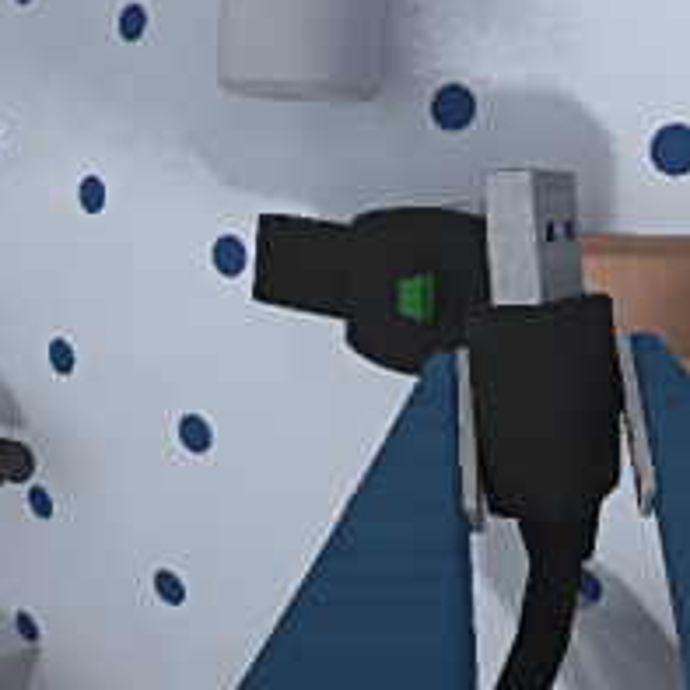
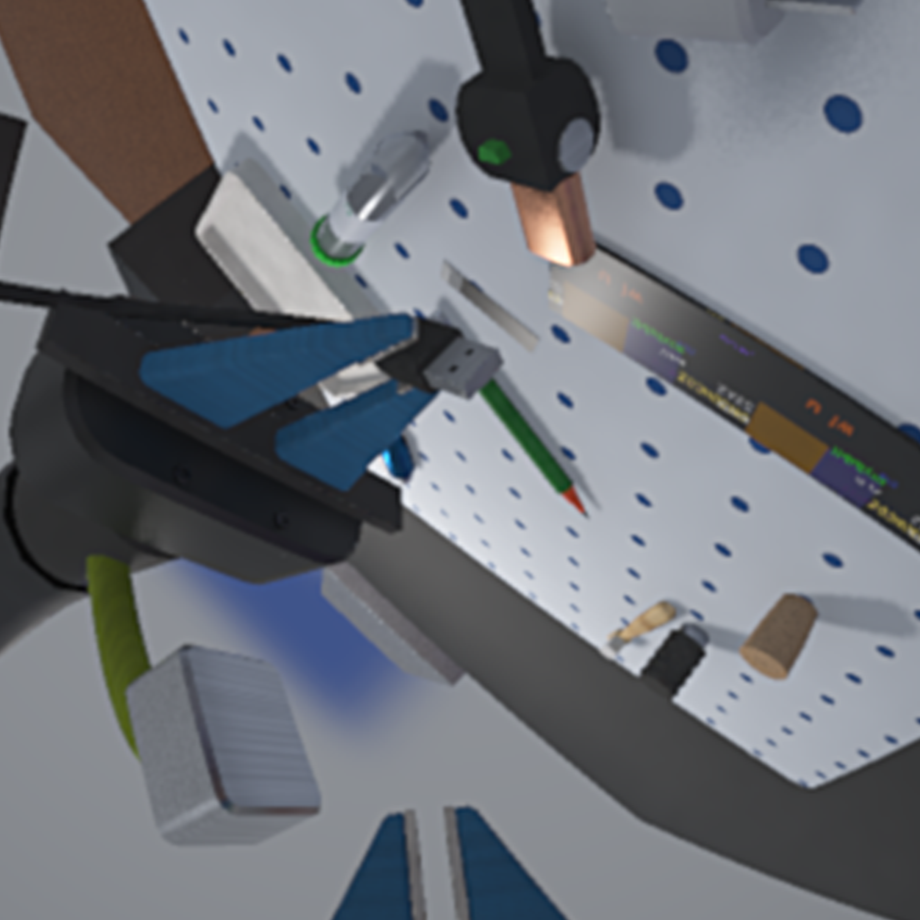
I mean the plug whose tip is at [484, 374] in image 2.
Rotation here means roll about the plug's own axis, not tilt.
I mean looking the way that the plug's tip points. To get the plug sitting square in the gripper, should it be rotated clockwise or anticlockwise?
Clockwise

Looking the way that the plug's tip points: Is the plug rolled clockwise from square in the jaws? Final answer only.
No

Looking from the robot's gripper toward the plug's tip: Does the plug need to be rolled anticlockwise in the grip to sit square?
No
